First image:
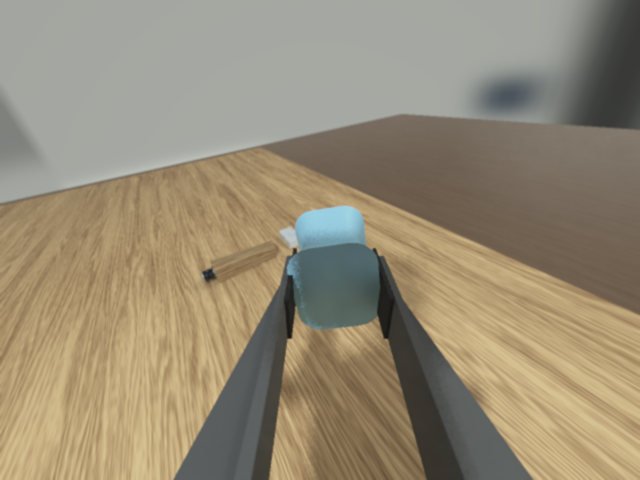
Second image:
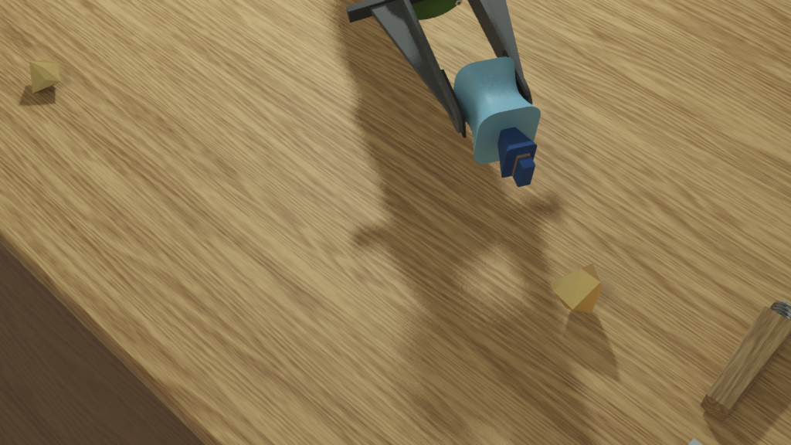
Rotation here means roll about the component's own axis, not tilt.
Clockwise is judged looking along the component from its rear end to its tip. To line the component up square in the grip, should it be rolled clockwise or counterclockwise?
clockwise
